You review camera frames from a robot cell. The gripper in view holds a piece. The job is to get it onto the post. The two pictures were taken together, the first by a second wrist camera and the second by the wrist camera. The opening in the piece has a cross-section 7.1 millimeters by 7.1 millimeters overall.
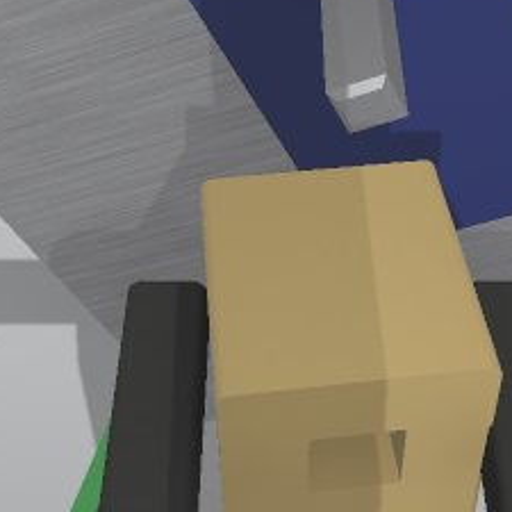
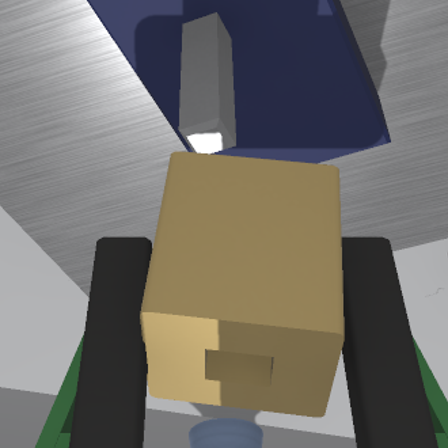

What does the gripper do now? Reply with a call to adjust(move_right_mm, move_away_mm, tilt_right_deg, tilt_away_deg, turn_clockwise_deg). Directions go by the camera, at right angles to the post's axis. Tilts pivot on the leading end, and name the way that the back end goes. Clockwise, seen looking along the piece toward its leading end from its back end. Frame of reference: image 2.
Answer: adjust(-5.5, 2.9, 7, -3, -24)
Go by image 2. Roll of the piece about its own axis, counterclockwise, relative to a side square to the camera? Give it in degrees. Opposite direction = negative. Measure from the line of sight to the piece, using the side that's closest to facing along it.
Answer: 0
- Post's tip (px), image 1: [367, 110]
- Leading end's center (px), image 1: [316, 246]
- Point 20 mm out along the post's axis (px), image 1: [384, 285]
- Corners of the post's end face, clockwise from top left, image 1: [337, 102], [381, 88], [398, 119], [354, 132]
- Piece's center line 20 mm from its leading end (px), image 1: [355, 459]
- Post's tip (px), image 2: [207, 142]
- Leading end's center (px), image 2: [251, 206]
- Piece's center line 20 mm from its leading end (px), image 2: [238, 367]
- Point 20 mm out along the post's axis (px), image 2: [208, 265]
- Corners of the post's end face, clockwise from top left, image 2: [186, 136], [216, 127], [228, 147], [199, 156]
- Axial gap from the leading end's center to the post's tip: 14 mm
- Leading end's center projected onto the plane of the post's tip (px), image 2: [246, 126]
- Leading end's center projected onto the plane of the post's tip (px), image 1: [312, 133]
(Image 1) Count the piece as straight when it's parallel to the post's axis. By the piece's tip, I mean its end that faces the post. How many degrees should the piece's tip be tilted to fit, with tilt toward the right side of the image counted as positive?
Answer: 7°
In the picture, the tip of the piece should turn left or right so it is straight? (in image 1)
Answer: right
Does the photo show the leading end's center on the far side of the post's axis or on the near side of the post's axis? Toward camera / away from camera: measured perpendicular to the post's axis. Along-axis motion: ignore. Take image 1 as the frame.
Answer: Far side
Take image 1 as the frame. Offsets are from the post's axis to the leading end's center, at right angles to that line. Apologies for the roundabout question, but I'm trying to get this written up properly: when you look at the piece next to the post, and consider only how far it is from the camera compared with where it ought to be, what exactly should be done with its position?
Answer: Move it closer to the camera
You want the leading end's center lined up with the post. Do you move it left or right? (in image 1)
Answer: Right
